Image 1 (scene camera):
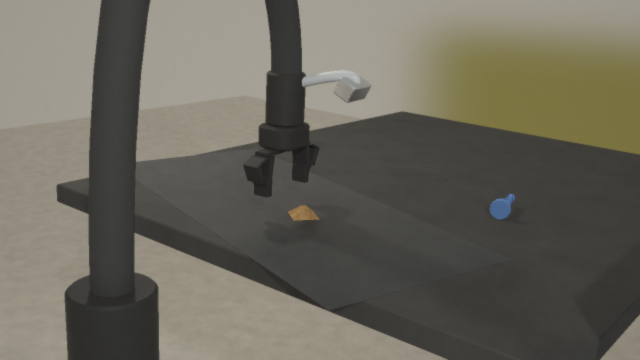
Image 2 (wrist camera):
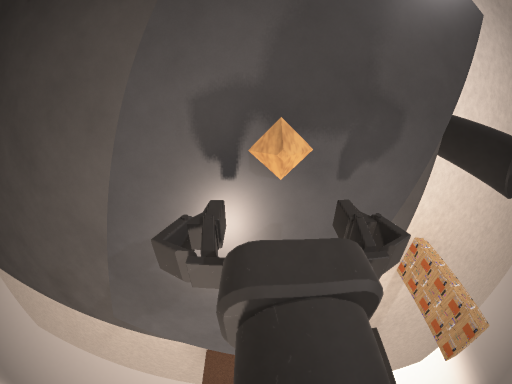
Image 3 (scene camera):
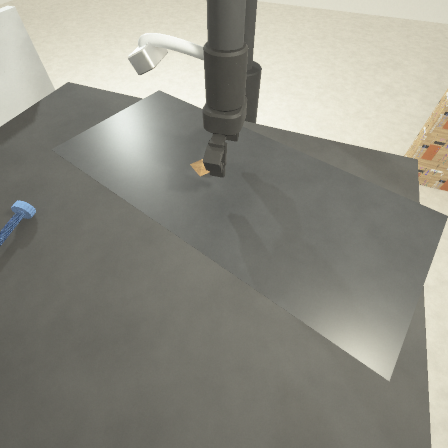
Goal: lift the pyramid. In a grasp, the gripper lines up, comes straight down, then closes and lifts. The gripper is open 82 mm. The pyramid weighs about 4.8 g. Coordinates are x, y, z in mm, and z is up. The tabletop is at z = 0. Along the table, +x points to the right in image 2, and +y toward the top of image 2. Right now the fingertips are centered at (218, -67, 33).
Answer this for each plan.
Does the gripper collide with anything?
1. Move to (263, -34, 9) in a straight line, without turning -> Yes
